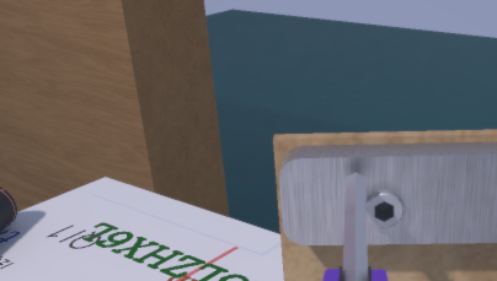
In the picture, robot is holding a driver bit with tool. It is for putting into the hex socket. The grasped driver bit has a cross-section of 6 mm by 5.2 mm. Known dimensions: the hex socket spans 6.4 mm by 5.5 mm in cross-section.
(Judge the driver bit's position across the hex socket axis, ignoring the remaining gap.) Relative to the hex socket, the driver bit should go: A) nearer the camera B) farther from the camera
B

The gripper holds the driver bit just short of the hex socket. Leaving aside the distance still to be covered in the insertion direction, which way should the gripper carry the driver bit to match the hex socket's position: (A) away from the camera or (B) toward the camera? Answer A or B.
A

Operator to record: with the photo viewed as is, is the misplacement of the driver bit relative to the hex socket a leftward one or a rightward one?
Leftward

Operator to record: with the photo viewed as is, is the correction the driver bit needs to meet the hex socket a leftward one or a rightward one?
Rightward
